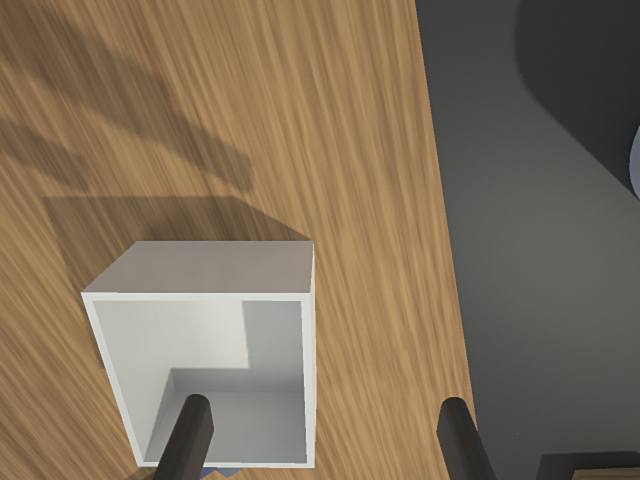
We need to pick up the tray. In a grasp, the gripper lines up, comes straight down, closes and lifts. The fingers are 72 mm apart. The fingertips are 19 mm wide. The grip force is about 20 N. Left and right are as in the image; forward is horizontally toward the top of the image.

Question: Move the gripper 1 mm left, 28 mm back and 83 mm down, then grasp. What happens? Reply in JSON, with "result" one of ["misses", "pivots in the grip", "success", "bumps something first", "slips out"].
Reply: {"result": "success"}
